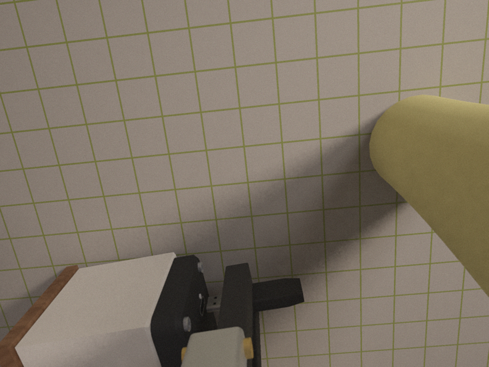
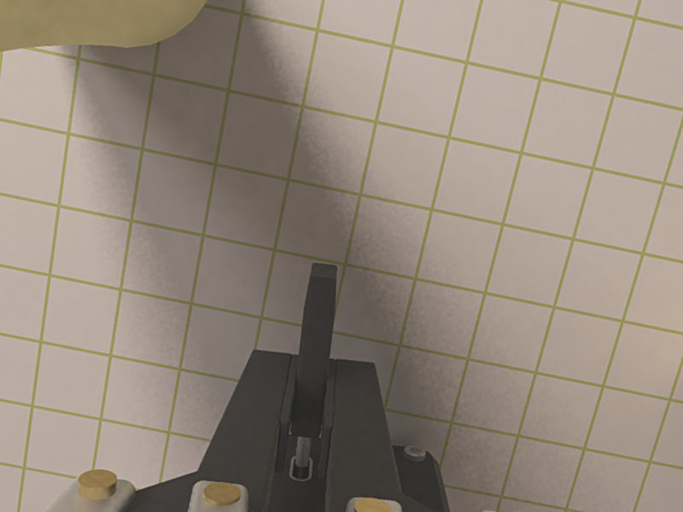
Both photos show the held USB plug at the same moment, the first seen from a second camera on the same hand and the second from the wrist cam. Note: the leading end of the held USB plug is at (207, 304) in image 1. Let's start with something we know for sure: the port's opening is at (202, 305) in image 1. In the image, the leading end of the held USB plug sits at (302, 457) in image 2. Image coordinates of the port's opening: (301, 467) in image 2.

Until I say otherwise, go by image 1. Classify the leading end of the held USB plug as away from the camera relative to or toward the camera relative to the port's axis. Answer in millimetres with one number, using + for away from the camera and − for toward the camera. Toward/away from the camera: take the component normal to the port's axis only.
0.2
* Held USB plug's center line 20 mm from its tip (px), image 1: (257, 296)
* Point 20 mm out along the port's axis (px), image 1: (252, 297)
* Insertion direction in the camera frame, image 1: [-0.98, 0.18, 0.08]
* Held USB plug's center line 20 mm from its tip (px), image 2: (313, 360)
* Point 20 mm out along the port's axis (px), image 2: (312, 370)
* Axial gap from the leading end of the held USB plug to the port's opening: 2.1 mm
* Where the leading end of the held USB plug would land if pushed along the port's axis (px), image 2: (301, 467)
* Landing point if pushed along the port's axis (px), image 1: (202, 305)
